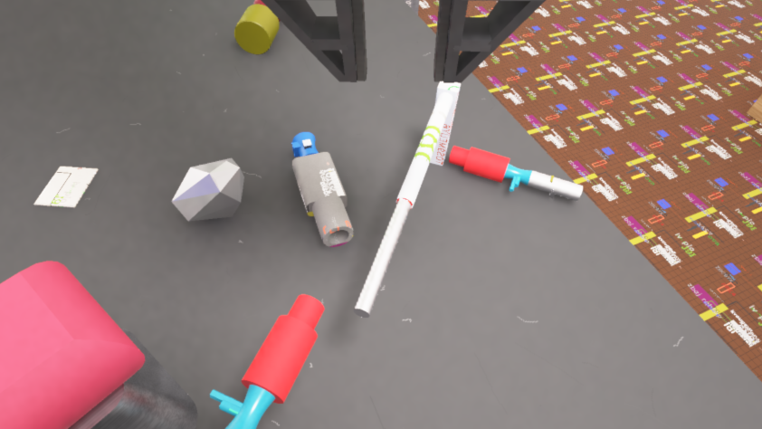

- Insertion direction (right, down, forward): [0.31, -0.72, 0.62]

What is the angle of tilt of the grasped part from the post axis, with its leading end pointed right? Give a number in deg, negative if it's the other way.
3
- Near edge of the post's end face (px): (363, 309)
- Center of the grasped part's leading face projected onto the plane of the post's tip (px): (314, 296)
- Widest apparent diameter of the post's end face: 17 px
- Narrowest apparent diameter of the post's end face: 7 px
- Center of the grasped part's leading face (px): (311, 302)
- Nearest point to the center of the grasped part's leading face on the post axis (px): (359, 319)
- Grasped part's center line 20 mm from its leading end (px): (281, 357)
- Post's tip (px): (361, 313)
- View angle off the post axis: 65°
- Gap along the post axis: 2.5 mm
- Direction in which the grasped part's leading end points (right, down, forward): [0.37, -0.71, 0.59]

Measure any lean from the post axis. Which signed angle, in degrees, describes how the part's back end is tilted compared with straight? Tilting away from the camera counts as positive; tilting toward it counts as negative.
+2°

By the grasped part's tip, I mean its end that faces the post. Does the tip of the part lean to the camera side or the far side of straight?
It leans to the camera side, by 2°.

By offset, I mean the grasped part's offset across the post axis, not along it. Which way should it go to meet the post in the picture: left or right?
Right

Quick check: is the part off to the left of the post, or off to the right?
It's off to the left.
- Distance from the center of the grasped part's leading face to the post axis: 16.7 mm
